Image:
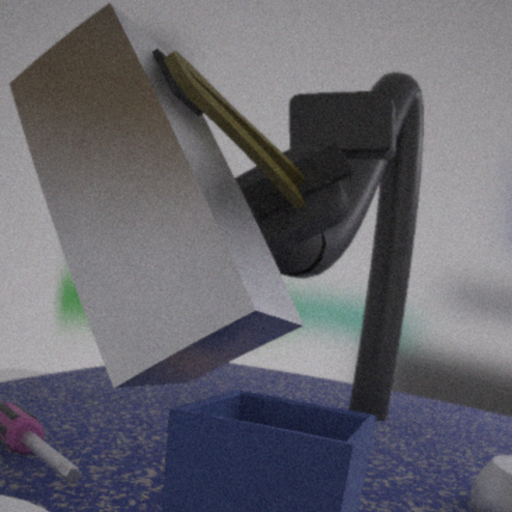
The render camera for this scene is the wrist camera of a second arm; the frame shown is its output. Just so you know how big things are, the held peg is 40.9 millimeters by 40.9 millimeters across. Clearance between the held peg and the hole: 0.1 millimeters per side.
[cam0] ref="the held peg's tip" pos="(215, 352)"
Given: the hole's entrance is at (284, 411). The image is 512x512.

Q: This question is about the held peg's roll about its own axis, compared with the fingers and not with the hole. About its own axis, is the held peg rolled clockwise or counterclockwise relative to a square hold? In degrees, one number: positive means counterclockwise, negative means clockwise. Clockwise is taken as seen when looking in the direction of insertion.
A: 0

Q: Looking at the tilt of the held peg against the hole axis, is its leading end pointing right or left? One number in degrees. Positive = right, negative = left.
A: 30

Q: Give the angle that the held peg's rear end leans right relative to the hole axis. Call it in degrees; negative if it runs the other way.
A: -30

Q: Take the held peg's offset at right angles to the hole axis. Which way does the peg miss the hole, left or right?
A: left

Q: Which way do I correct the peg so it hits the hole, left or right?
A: right

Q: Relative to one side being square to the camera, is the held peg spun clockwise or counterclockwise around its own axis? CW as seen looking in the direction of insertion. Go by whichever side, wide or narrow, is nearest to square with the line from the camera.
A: Clockwise

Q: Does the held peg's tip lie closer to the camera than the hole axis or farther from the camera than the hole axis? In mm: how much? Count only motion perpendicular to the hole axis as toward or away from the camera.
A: 1.3 mm closer

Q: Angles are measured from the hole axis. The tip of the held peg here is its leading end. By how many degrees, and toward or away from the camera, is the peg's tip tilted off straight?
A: 16 degrees, toward the camera.

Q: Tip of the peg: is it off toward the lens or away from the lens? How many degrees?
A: Toward the lens, 16°

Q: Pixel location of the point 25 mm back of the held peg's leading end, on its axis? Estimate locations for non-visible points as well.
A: (181, 272)

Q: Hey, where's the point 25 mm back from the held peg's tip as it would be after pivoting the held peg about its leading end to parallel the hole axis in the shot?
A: (227, 260)

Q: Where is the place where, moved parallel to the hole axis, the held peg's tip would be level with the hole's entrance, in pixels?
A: (210, 403)
